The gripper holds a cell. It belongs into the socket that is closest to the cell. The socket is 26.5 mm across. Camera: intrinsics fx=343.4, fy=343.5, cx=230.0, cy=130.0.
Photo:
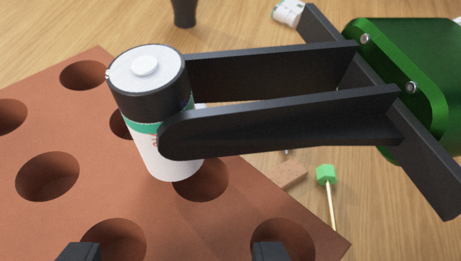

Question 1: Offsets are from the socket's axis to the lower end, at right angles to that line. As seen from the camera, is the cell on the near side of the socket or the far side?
far
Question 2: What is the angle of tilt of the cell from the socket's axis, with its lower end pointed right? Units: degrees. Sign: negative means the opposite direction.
8
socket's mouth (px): (200, 176)
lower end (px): (175, 156)
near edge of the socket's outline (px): (202, 202)
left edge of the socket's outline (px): (171, 178)
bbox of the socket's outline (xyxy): [171, 153, 229, 202]
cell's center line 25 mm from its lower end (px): (162, 118)
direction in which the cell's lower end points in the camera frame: [0.08, 0.64, 0.77]
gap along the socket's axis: 11 mm
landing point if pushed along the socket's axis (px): (176, 170)
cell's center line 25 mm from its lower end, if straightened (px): (172, 117)
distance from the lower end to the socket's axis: 11 mm
